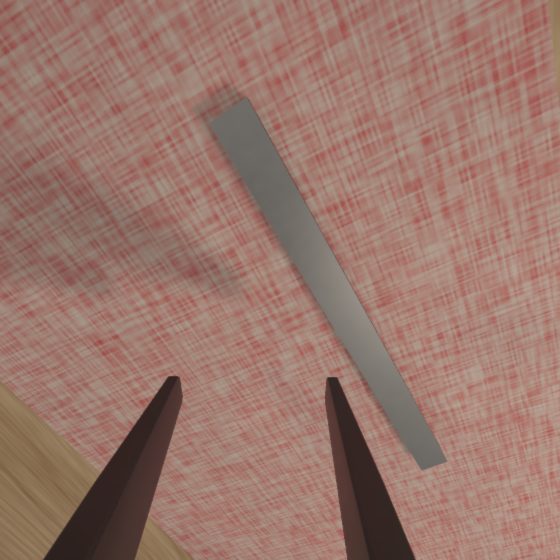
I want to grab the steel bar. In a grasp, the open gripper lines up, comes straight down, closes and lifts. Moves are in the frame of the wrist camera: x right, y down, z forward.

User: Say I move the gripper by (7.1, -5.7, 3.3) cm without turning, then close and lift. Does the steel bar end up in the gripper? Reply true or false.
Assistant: false
